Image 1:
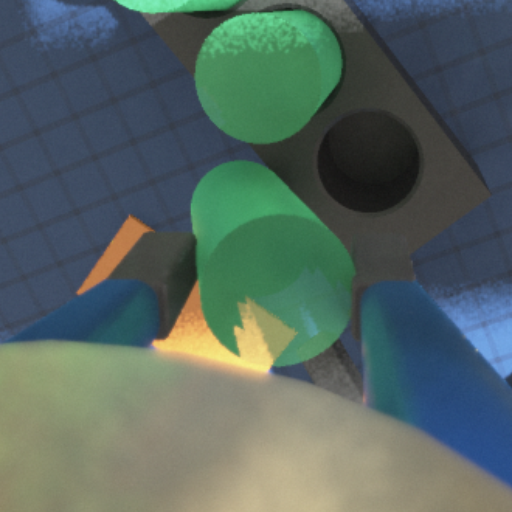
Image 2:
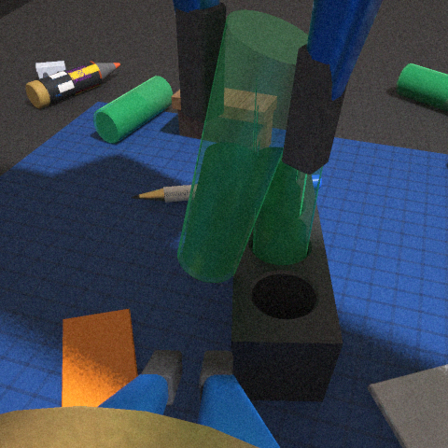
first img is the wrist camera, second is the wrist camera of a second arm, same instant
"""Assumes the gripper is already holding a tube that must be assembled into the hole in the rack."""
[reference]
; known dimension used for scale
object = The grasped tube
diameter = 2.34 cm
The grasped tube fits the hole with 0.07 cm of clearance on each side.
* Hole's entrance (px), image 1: x=368, y=164
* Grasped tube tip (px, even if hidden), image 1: x=240, y=209
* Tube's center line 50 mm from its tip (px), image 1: x=262, y=255
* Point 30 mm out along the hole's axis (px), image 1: x=362, y=192
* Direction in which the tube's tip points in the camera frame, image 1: [-0.22, -0.21, 0.95]
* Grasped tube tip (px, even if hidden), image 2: x=207, y=260
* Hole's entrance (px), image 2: x=284, y=293
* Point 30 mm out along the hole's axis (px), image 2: x=294, y=224
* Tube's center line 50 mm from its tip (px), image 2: x=244, y=137
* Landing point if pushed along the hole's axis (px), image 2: x=207, y=273
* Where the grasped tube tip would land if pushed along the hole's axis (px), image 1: x=245, y=203

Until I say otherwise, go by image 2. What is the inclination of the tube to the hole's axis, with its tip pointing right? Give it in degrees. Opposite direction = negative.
-15

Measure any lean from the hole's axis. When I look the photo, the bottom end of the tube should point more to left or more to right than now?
right

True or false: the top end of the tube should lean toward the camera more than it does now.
False

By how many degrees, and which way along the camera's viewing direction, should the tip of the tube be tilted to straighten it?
6° toward the camera

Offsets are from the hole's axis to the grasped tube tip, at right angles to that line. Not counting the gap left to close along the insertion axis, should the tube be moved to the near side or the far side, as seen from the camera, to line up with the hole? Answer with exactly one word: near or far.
near

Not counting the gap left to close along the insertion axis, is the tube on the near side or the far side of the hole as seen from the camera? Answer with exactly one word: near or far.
far
